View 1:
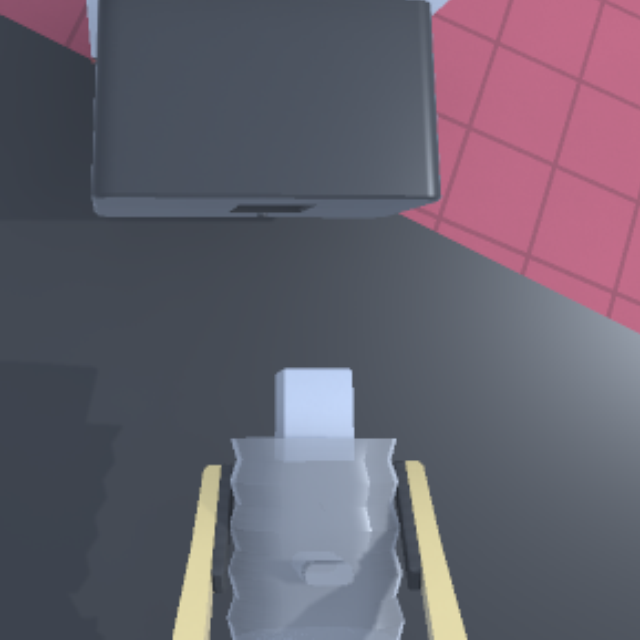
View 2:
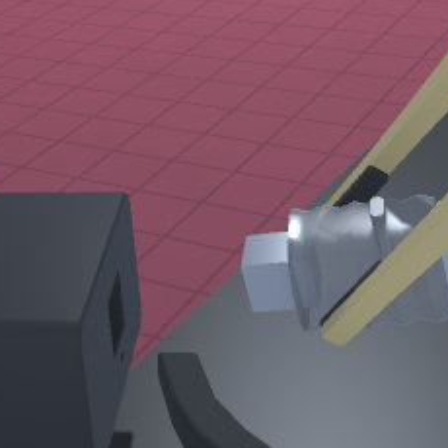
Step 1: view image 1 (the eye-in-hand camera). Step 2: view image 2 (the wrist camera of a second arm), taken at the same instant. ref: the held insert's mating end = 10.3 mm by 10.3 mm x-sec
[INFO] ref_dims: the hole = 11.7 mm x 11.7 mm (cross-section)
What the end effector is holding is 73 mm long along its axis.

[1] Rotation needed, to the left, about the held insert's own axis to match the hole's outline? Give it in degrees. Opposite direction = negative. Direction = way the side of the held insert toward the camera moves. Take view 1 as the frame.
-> -4

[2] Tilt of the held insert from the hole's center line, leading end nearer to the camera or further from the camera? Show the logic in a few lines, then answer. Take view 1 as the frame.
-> If it were straight, the held insert would be seen about 95° from end-on
It's seen about 86° from end-on
Its back end leans 95 - 86 = 9° nearer to the camera, so its leading end points further from the camera
=> Further

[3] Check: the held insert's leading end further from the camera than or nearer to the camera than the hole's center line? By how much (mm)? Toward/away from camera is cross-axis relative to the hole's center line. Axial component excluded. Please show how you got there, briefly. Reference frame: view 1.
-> View 1: leading end at (312, 370), hole at (271, 208)
View 2: leading end at (248, 273), hole at (116, 315)
Let g be the gap along the axis, d the offset away from view 1's camera, and s the offset to the right in view 1
s ≈ 6.1 mm
In view 1 it looks 25.0 mm out along the axis: 0.99 g + 0.1 d = 25.0
In view 2 it looks -8.1 mm across the axis (down is positive): 0.72 d - 0.7 s = -8.1
Solving: g = 25.8 mm, d = -5.3 mm
=> Nearer, 5.3 mm

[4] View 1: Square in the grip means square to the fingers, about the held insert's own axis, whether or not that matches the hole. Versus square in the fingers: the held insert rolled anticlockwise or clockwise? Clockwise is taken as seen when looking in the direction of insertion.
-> Clockwise
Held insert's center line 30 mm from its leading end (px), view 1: (314, 592)
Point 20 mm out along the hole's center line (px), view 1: (273, 332)
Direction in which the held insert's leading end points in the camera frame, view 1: [0.00, -0.94, 0.35]
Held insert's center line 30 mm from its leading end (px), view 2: (410, 258)
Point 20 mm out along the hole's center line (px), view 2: (219, 317)
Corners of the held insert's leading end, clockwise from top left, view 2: (245, 237), (256, 280), (252, 310), (240, 266)
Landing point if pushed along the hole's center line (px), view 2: (117, 271)
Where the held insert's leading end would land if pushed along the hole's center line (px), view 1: (308, 204)
